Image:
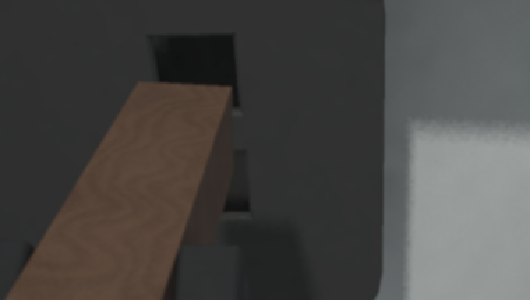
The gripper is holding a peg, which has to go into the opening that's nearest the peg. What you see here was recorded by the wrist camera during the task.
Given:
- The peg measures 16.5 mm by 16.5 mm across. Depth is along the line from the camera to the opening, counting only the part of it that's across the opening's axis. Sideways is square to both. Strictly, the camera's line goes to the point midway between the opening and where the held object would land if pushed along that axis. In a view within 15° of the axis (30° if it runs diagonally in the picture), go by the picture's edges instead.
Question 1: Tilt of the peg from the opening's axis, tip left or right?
right
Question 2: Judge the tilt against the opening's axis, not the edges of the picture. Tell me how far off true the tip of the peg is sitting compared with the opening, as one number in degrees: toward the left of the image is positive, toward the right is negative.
-2°
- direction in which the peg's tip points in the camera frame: [-0.02, -0.54, 0.84]
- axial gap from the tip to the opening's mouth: 27.9 mm
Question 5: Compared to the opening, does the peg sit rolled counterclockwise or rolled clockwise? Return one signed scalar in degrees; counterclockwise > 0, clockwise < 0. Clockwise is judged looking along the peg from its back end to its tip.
-4
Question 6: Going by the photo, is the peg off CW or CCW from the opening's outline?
It's off 4° CW.
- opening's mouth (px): (196,76)
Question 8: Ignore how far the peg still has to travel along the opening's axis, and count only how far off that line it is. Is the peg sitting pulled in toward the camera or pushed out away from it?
Pulled in toward the camera, 1.7 mm.
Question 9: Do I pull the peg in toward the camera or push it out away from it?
Push it out away from the camera, 1.7 mm.
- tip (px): (187,126)
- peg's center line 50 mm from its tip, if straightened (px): (136,288)
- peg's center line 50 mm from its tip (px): (121,287)
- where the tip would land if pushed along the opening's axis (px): (205,72)
